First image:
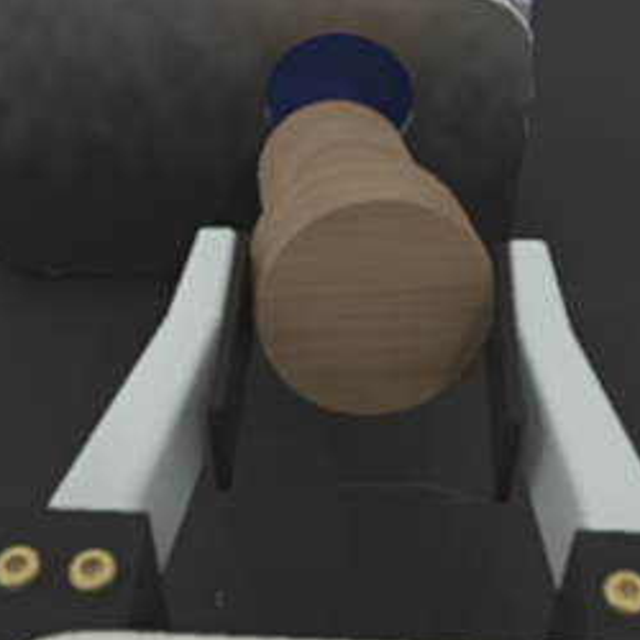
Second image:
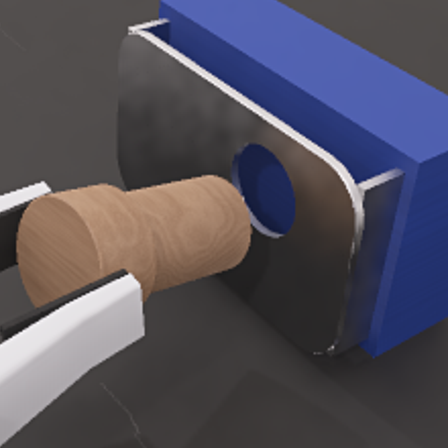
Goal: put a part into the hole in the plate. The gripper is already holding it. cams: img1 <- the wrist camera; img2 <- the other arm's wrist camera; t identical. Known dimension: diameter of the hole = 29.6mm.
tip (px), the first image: [334, 174]
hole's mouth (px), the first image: [339, 101]
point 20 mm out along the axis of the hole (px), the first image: [339, 156]
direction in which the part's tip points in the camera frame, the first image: [-0.12, -0.42, 0.90]
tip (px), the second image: [214, 223]
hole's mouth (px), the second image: [262, 190]
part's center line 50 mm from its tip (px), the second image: [83, 256]
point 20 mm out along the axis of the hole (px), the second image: [209, 211]
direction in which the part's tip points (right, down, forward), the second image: [0.70, -0.16, 0.70]
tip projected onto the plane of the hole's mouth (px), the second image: [258, 204]
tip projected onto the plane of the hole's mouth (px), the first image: [334, 127]

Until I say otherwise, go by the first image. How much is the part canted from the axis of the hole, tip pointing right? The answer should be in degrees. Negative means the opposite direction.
-6

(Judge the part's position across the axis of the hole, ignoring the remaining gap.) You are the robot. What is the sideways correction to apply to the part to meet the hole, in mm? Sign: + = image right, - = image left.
+0.9 mm

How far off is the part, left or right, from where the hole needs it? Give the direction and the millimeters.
0.9 mm left

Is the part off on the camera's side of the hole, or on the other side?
the other side

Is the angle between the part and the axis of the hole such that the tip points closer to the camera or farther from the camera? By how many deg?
farther, 14°

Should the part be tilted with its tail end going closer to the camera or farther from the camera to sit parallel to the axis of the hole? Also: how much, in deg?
farther, 14°

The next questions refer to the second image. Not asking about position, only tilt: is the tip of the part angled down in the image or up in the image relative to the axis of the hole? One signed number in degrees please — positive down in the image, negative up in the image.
6

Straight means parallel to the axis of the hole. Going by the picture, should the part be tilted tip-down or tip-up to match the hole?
tip-up

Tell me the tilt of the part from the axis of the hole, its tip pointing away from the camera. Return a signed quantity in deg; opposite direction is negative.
14

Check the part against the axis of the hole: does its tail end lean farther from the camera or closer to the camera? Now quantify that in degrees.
closer, 14°
